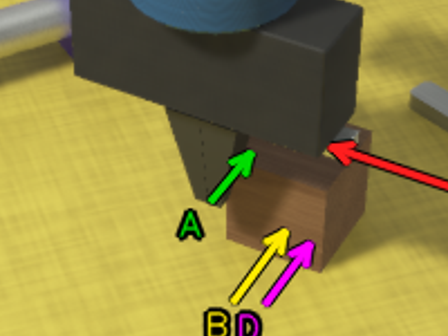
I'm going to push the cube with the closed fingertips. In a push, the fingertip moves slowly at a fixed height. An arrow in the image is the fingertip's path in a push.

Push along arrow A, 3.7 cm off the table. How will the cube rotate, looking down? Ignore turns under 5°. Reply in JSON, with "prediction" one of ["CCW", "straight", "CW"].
{"prediction": "CW"}
